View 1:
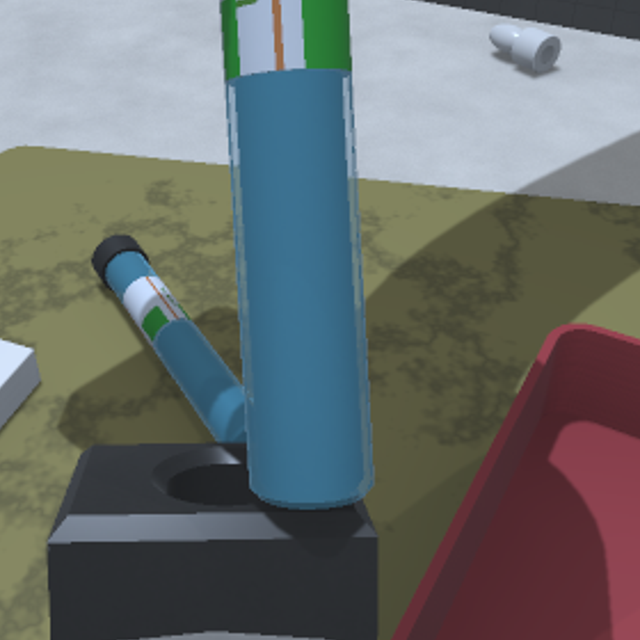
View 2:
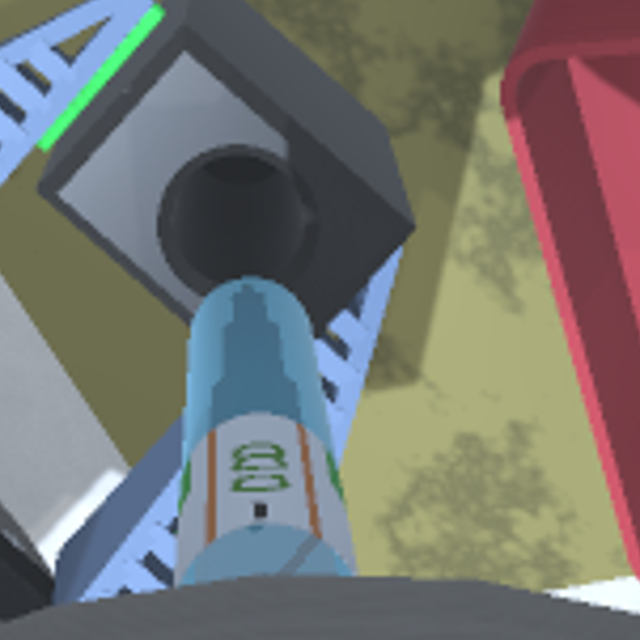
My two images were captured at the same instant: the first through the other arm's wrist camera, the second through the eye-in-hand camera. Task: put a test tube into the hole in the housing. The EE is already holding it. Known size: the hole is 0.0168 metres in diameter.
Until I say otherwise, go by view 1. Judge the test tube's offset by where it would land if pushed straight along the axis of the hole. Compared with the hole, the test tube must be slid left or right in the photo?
Left
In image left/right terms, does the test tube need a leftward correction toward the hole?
Yes
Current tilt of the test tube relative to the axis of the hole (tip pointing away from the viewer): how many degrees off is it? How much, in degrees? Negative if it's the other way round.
-5
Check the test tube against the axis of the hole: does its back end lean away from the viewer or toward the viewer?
away
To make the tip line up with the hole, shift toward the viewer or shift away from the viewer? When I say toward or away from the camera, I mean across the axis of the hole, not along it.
away
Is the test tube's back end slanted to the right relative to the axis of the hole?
no
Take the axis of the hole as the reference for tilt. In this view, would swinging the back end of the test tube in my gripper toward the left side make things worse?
Yes
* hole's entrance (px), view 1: (226, 473)
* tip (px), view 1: (311, 489)
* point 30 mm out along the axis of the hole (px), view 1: (223, 252)
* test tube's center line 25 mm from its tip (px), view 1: (300, 288)
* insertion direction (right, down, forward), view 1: [0.02, 0.99, 0.14]
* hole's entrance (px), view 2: (238, 225)
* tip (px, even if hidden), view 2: (251, 338)
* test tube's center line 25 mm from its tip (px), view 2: (255, 405)
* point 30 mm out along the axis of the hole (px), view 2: (235, 314)
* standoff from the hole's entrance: 1.5 mm
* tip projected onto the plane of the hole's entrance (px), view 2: (251, 333)
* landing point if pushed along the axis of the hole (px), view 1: (311, 501)
